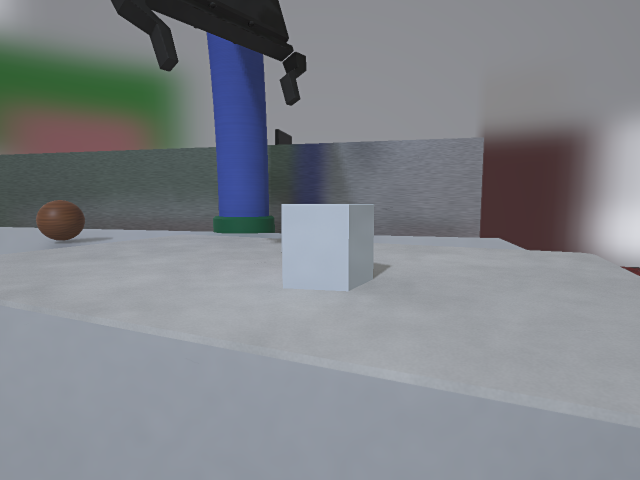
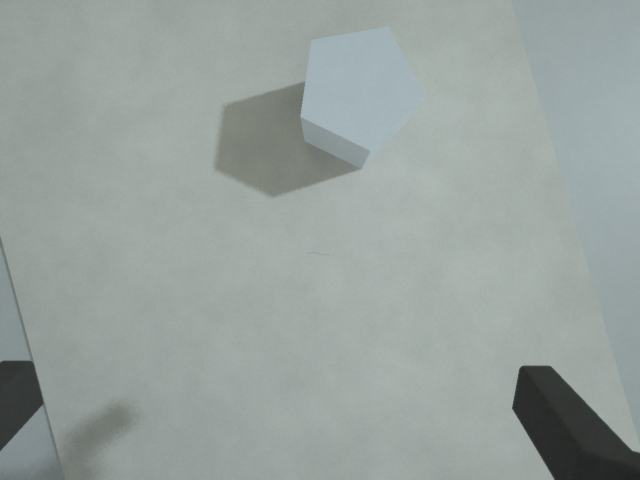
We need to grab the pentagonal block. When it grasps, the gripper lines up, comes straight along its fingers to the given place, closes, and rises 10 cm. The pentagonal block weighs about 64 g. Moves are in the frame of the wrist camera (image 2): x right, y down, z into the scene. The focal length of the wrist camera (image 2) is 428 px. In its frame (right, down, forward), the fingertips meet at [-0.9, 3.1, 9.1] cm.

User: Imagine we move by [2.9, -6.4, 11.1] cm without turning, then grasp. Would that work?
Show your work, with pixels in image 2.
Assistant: Open fingertips: [254, 168] and [469, 169]
Their height above the table: 1.3 cm
Way in: clear.
The fingers overlap it by 0.7 cm from their tips.
They only catch its edge, so the first finger pushes it aside.
Answer: No.

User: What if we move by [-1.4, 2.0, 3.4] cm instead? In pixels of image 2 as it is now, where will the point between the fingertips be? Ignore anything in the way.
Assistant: [238, 415]

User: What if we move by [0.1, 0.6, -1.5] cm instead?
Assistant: [272, 448]
